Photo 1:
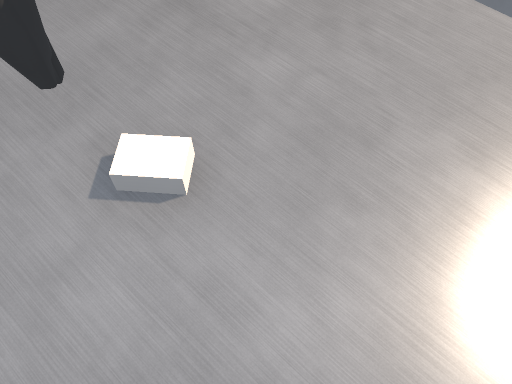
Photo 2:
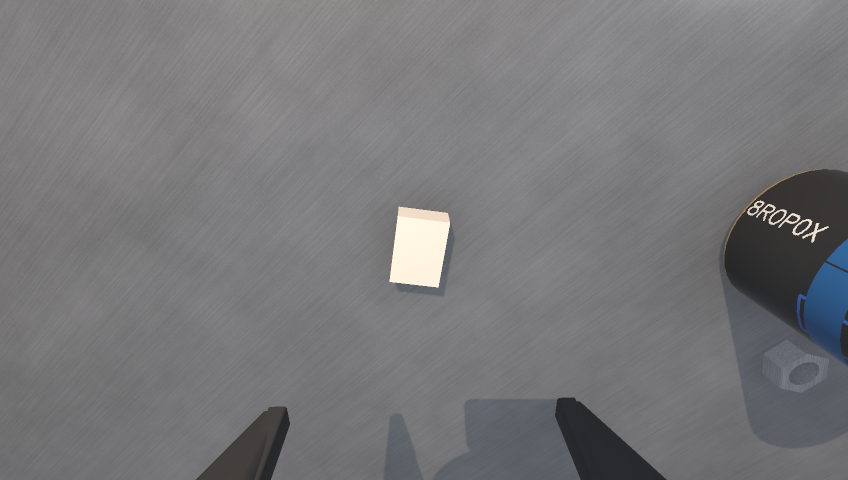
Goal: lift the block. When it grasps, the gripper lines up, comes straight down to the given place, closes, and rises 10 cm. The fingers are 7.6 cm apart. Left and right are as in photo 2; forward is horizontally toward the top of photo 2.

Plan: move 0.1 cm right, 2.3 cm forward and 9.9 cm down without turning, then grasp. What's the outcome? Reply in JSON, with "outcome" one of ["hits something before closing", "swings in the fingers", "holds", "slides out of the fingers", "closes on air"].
{"outcome": "holds"}
